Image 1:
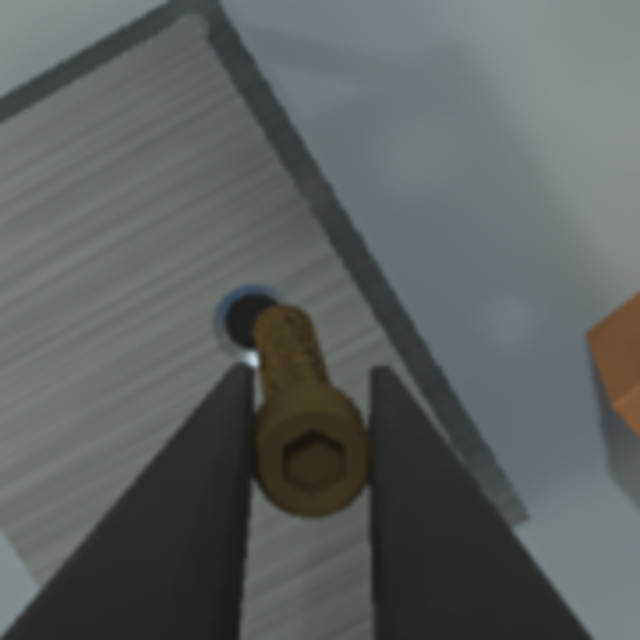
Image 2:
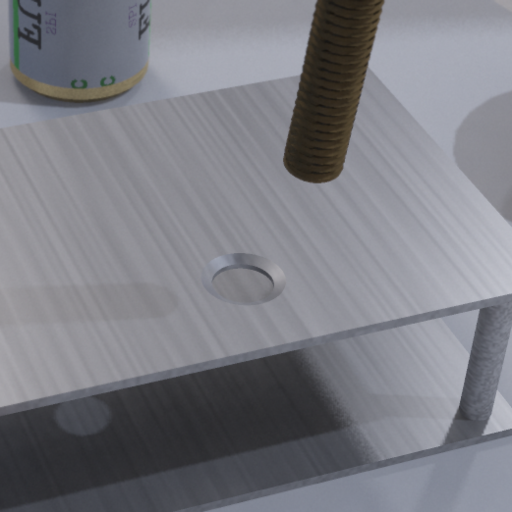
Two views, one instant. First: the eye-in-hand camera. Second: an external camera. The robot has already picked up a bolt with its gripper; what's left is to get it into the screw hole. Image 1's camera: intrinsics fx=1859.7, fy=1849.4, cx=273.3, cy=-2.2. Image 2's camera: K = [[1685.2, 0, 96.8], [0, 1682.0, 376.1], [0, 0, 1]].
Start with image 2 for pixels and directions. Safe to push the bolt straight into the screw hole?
No. Swing the bolt's tail end 5° left and 5° away from the camera, pivoting on its leading end. Shift the bolt 7.6 mm left and 5.0 mm away from the camera. Then slide it straight in.
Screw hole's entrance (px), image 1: (255, 325)
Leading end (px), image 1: (283, 333)
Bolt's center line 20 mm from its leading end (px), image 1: (294, 381)
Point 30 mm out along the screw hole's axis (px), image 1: (245, 412)
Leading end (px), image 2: (312, 164)
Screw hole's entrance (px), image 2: (243, 278)
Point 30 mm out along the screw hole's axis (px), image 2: (260, 95)
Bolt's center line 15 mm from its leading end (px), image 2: (334, 70)
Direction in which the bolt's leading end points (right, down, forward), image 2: [-0.08, 0.67, 0.73]
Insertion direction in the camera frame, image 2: [-0.01, 0.75, 0.66]
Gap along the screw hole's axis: 23.4 mm
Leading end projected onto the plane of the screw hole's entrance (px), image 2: (295, 306)
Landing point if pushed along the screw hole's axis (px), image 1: (288, 271)
